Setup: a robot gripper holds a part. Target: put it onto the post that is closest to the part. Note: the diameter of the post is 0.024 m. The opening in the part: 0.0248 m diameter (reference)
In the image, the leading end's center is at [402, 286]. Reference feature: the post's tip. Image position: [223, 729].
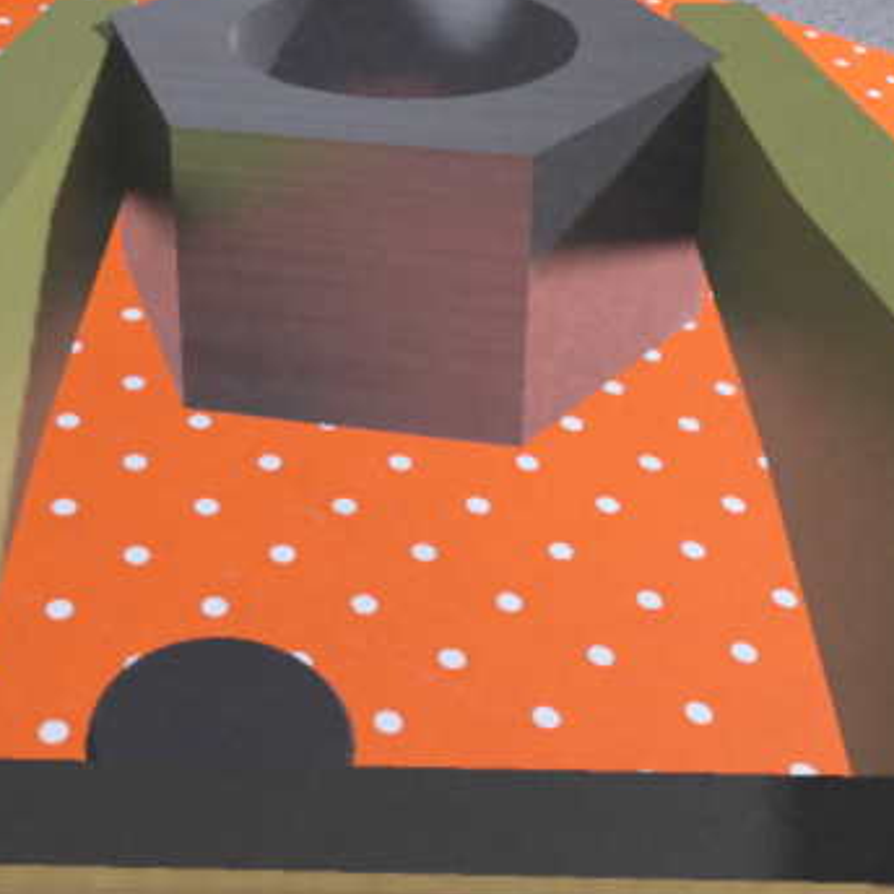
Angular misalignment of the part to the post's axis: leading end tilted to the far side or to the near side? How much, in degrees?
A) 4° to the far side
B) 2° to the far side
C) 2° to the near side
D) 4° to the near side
C
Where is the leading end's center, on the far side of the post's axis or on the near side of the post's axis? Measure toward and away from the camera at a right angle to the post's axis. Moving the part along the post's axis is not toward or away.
far side
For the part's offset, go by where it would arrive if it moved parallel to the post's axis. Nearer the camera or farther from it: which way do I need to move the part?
Nearer the camera.
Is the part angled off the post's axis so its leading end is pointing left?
no
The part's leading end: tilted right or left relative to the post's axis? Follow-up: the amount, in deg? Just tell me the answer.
right, 7°
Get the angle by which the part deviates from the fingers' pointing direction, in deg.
90°
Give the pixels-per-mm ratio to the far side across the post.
9.2
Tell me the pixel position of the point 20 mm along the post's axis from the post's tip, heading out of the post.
[242, 542]
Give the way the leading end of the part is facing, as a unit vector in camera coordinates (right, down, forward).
[0.00, 0.94, 0.35]
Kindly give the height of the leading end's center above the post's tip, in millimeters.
45 mm
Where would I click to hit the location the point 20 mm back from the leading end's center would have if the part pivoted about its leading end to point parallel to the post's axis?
[436, 43]
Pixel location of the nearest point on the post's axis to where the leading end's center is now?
[270, 279]
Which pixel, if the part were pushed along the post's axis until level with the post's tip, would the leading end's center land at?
[339, 731]
